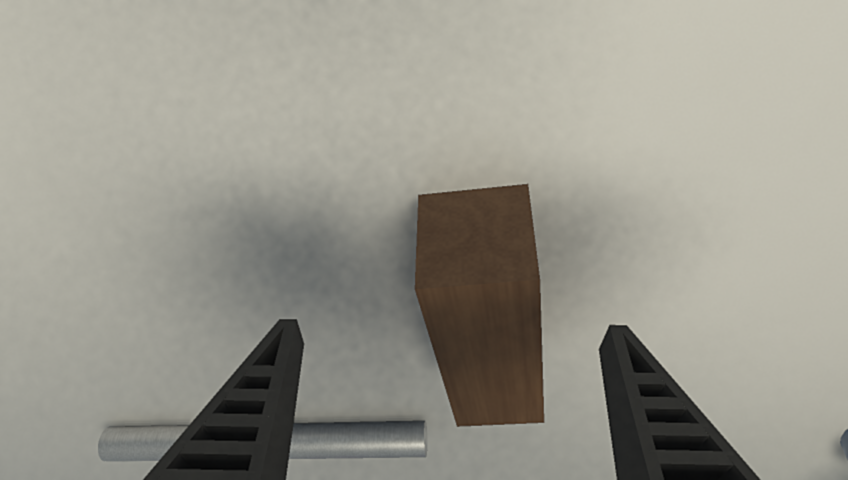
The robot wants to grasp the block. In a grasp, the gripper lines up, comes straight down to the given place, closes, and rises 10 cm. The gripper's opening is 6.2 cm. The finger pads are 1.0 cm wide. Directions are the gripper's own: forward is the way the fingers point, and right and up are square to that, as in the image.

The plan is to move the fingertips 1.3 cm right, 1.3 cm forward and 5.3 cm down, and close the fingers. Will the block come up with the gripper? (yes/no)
no
